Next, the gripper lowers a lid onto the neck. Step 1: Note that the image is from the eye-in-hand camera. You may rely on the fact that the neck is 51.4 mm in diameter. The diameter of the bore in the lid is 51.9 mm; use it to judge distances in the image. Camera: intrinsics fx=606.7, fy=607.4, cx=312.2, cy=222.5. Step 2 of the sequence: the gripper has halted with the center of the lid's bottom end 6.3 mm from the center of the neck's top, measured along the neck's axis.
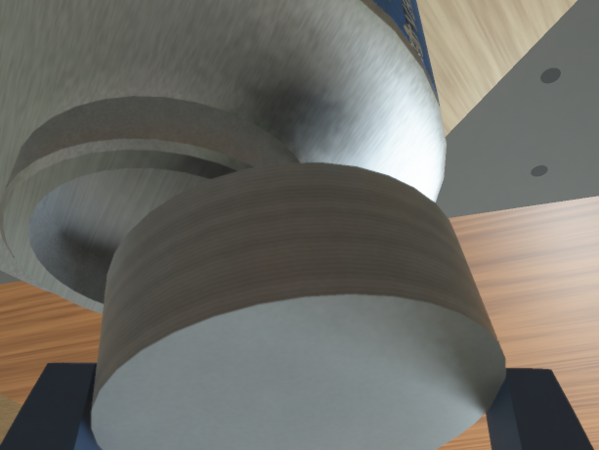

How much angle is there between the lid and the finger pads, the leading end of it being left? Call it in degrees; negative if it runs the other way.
+8

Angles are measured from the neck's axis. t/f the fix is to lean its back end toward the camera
false

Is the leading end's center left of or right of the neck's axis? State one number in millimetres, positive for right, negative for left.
+20.7

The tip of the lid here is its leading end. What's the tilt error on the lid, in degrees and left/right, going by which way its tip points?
6° left

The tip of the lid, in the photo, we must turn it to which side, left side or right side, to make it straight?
right
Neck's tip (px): (164, 254)
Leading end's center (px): (288, 292)
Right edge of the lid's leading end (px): (449, 289)
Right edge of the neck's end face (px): (310, 264)
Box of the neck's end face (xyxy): [3, 150, 311, 326]
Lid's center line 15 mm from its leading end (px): (299, 374)
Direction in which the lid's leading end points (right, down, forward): [-0.14, -0.73, 0.67]
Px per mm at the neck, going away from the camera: 3.4
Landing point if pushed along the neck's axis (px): (288, 260)
